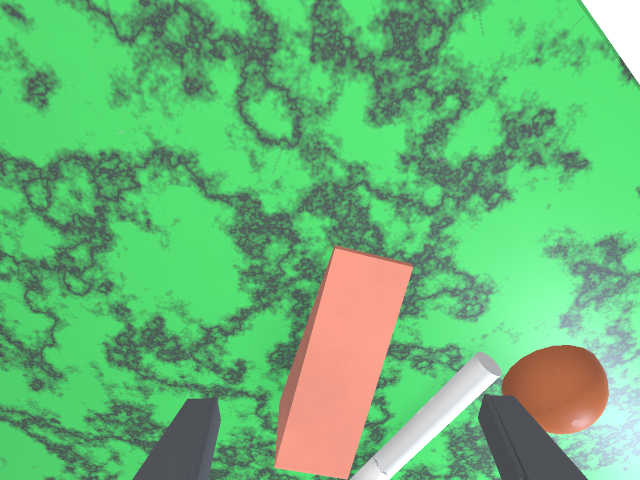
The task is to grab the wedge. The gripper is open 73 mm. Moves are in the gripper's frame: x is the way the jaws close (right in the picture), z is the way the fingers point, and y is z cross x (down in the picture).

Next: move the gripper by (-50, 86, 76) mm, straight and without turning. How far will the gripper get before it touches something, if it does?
About 108 mm
